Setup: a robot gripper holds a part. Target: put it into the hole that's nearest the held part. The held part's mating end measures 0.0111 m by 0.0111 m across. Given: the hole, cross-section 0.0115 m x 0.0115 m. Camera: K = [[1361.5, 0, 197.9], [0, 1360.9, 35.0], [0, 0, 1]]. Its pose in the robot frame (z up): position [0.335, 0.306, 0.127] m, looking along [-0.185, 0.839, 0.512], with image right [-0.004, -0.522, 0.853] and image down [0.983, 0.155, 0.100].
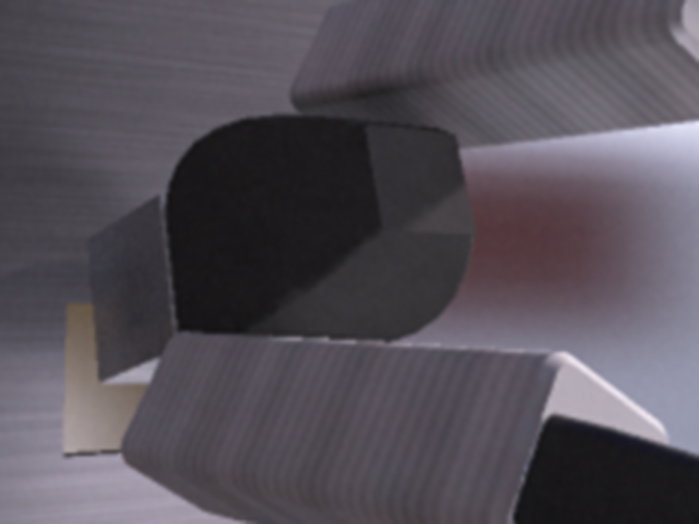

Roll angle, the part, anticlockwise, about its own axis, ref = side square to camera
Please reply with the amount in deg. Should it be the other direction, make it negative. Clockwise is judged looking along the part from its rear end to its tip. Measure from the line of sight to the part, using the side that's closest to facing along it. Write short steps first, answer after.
Across its tip, its midline runs from (146, 247) to (159, 380)
Square to the camera, that would run from (124, 251) to (182, 374)
So it's rolled about 23° clockwise
So: -23

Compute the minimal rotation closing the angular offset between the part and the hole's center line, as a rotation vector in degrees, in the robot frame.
[0, 0, 14]

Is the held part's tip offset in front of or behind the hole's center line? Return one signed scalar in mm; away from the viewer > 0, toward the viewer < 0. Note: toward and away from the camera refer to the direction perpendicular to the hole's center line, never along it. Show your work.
Tip at (153, 312), hole at (130, 377)
Gap along the axis ≈ 2.7 mm
Pushed straight in, it lands at (136, 311)
Its miss has a component of 0.6 px away from the viewer
Scale that way ≈ 10.98 px/mm
Offset = 0.6 / 10.98 = 0.1 mm
So: 0.1

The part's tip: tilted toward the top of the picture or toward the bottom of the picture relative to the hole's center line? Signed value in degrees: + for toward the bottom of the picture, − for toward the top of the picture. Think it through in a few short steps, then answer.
Tip at (153, 312)
30 mm back along its center line: (384, 197)
If it were straight, that would be at (399, 320)
The difference has a component of 121.6 px toward the top of the picture
At about 16.59 px/mm, that's 121.6 / 16.59 = 7.3 mm
Its rear end leans asin(7.3 / 30) = 14° that way, so its tip points toward the bottom of the picture
So: 14

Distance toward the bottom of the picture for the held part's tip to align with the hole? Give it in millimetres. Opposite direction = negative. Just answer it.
5.1

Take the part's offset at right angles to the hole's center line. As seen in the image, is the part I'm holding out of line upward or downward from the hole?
upward

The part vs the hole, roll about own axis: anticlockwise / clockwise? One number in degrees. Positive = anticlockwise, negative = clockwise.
-1

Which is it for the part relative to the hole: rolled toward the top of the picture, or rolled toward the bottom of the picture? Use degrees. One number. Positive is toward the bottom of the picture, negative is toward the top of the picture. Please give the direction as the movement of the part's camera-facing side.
-1

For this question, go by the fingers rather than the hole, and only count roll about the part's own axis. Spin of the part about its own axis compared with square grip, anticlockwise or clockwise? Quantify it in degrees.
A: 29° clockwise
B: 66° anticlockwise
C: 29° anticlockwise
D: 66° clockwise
C

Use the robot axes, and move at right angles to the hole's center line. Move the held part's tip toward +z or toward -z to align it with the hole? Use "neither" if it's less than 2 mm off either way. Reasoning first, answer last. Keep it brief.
Move toward the bottom of the picture ≈ 5.1 mm, along [1.00, 0.00, -0.08]
Move away from the viewer ≈ -0.1 mm, along [0.08, 0.00, 1.00]
z: 5.1 × -0.08 + -0.1 × 1.0 = -0.5 mm
So: neither

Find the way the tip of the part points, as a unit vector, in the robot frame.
[0.25, 0.97, 0.01]
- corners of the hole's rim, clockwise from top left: (66, 303), (193, 303), (192, 448), (63, 457)
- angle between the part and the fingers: 14°
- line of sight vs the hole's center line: 29°
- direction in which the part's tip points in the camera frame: [-0.50, 0.39, 0.77]
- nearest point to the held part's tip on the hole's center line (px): (147, 379)
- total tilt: 14°
